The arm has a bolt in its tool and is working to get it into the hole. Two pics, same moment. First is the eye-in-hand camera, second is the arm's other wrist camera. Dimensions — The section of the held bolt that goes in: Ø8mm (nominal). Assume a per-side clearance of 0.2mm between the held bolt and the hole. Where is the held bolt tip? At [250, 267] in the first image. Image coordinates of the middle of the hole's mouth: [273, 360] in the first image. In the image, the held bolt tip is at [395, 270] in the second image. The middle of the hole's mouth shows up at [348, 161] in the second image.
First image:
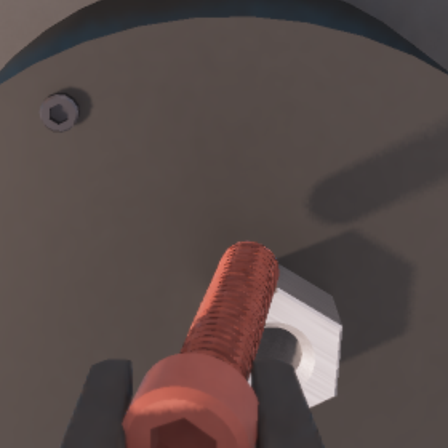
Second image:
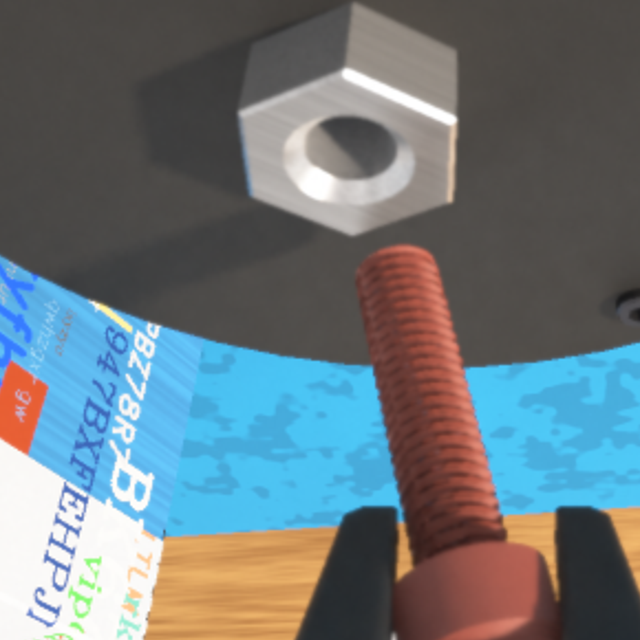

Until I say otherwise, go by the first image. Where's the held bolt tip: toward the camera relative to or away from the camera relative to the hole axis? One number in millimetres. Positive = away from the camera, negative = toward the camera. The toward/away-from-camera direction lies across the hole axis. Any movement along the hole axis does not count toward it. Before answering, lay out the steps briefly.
The first image: tip at [250, 267], hole at [273, 360]
The second image: tip at [395, 270], hole at [348, 161]
Let g be the gap along the axis, d the offset away from the first image's camera, and s the offset to the right in the first image
s ≈ -1.1 mm
In the first image it looks -12.0 mm out along the axis: 0.52 g + 0.86 d + 0.01 s = -12.0
In the second image it looks 9.9 mm out along the axis: 0.73 g - 0.65 d + 0.21 s = 9.9
Solving: g = 1.0 mm, d = -14.5 mm
Final answer: -14.5

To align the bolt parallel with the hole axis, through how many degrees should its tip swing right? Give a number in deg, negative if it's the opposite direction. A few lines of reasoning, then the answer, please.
Tip at [250, 267]
30 mm back along its center line: [201, 400]
If it were straight, that would be at [269, 398]
The difference has a component of 68.1 px left
At about 9.99 px/mm, that's 68.1 / 9.99 = 6.8 mm
Its tail end leans asin(6.8 / 30) = 13° that way, so its tip points right
Final answer: -13
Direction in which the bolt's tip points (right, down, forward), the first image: [0.23, -0.23, 0.95]
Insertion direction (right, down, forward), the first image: [0.00, -0.21, 0.98]
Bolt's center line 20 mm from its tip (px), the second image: [437, 453]
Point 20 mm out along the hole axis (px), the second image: [328, 355]
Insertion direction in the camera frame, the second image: [0.00, -0.70, 0.71]
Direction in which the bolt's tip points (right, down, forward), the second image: [-0.23, -0.67, 0.71]
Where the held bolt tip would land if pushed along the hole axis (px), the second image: [395, 262]
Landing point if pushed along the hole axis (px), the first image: [249, 264]

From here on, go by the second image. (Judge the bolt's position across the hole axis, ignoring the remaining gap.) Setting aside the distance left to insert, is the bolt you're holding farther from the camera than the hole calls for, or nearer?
Farther

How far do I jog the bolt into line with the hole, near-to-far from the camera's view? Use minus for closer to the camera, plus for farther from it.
-13.7 mm
